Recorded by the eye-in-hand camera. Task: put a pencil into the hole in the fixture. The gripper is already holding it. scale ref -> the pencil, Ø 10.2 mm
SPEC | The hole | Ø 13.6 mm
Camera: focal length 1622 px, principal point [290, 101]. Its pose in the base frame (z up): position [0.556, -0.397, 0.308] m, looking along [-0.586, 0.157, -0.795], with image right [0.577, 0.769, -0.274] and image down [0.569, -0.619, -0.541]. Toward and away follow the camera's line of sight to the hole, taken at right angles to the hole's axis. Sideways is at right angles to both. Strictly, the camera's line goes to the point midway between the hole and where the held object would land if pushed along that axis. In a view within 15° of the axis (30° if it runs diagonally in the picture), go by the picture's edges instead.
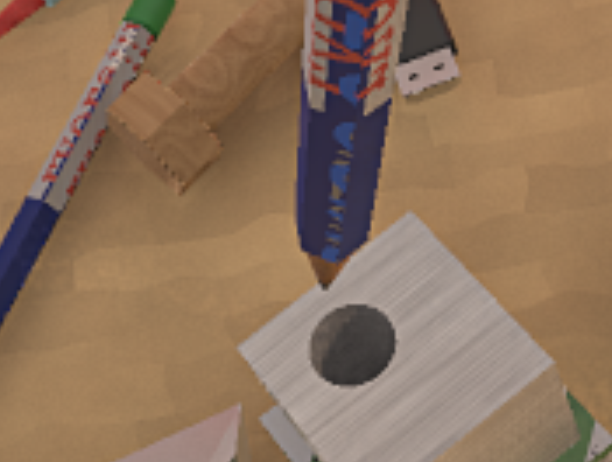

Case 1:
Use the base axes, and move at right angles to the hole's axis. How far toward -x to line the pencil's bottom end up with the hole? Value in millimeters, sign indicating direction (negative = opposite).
0.2
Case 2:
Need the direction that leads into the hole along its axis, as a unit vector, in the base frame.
[0.00, 0.00, -1.00]
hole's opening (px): [352, 344]
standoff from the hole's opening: 18.8 mm
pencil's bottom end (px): [324, 286]
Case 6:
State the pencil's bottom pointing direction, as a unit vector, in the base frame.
[-0.28, -0.15, -0.95]
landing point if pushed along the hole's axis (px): [356, 342]
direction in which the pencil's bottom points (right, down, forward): [-0.02, 0.44, 0.90]
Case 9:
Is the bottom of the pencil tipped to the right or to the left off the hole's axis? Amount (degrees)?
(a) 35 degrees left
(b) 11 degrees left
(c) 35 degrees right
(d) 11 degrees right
b
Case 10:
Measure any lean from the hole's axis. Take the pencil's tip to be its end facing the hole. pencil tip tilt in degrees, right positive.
-11
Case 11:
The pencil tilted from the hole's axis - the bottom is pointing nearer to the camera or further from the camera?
further
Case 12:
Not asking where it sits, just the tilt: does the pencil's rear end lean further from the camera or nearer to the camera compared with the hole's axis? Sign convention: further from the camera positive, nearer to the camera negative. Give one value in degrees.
-15
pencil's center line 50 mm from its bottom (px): [340, 137]
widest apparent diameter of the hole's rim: 90 px
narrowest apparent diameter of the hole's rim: 79 px
